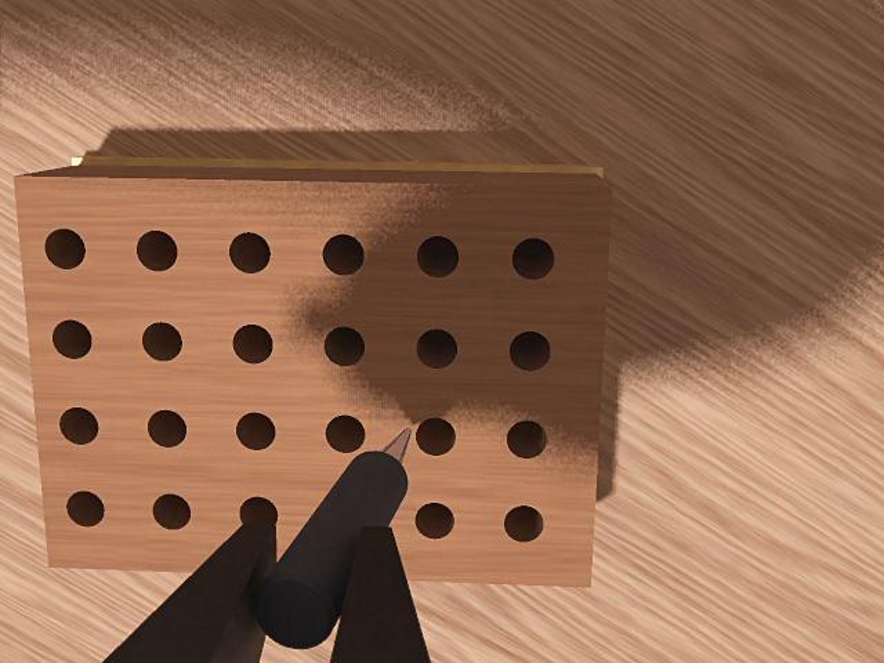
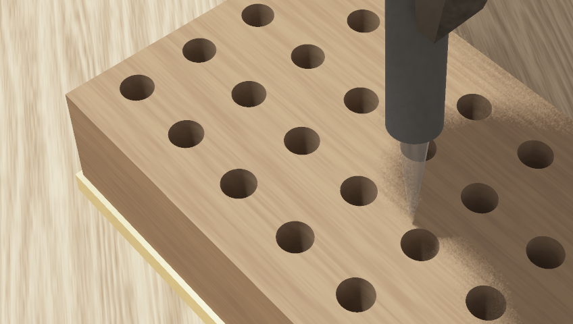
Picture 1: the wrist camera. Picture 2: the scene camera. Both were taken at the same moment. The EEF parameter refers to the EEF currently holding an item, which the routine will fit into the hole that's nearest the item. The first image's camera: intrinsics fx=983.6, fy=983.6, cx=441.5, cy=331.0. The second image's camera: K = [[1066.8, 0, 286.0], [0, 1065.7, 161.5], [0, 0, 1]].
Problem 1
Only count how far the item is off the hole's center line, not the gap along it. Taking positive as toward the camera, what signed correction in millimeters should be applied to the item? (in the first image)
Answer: -1.8 mm

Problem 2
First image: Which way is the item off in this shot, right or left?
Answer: It's off to the left.

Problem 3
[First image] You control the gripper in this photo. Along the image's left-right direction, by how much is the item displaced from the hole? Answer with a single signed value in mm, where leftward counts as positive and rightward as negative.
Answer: +7.2 mm

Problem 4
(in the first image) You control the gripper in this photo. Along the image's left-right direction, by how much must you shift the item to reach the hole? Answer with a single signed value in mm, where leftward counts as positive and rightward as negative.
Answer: -7.2 mm

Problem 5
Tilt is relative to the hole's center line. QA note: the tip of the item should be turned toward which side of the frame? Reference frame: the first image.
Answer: Left

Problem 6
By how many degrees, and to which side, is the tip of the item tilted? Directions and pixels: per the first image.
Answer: 7° to the right
